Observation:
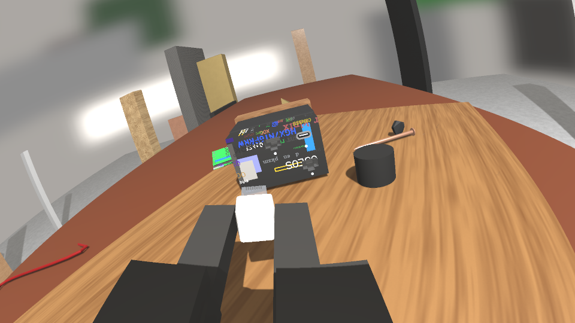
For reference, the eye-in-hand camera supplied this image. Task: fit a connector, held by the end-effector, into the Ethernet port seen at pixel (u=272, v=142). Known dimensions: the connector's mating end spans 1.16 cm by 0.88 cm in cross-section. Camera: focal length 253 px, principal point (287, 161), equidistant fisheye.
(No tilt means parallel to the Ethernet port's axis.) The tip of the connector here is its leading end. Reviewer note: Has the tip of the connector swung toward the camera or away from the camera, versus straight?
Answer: The tip has swung 3° away from the camera.
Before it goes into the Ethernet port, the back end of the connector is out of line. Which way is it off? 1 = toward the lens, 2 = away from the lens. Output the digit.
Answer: 1
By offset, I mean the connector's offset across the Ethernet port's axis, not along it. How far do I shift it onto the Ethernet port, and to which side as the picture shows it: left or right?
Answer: 6.5 mm to the right
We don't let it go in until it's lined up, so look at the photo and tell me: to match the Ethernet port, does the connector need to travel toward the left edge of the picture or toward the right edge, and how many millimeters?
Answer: Toward the right edge, 6.5 mm
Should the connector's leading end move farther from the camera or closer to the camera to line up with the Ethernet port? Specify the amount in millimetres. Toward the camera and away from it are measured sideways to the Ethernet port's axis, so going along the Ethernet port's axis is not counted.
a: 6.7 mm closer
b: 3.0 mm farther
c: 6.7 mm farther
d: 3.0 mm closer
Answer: a
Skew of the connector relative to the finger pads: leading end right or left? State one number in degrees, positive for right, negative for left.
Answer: -7
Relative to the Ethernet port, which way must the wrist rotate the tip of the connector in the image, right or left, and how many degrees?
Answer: Right, 6 degrees
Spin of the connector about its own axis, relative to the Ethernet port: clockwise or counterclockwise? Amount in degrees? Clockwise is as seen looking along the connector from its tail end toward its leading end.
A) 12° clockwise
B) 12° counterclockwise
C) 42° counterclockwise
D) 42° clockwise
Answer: A
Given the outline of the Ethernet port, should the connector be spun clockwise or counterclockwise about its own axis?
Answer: counterclockwise
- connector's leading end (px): (254, 192)
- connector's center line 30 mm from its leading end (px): (256, 225)
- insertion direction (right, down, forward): [-0.03, -0.35, 0.94]
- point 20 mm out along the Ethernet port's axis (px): (271, 151)
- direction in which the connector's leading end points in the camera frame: [-0.15, -0.31, 0.94]
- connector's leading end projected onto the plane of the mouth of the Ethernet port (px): (262, 150)
